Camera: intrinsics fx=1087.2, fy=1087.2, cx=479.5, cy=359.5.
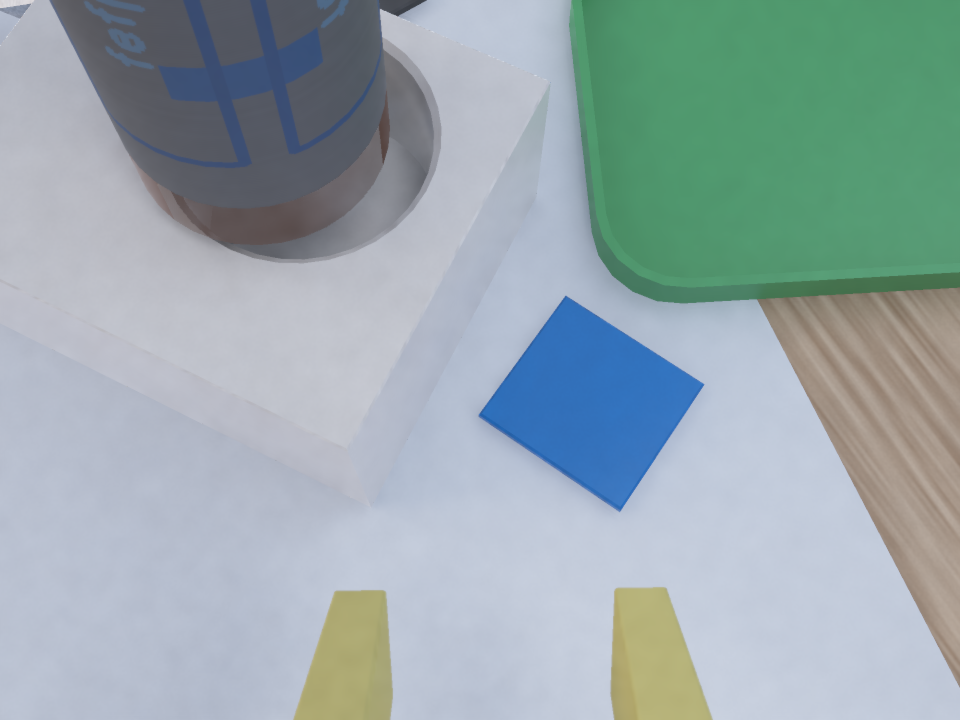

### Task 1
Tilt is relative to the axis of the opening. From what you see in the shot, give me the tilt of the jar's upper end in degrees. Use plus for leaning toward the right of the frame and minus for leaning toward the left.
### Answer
2°
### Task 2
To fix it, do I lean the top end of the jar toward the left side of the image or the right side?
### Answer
Left side
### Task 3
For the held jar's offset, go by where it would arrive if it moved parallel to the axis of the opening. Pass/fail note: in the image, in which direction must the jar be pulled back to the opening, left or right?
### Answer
Right
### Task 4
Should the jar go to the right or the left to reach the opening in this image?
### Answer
The right
